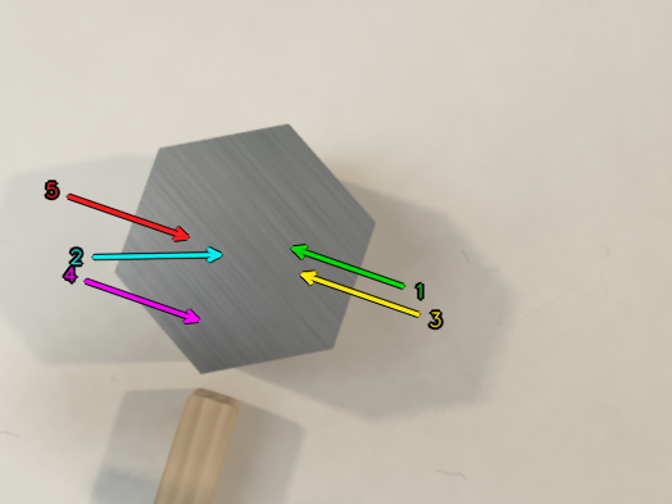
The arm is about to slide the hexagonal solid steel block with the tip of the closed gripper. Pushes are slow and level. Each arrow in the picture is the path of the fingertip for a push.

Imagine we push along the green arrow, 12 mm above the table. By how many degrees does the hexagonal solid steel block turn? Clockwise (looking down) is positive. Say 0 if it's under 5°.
-14
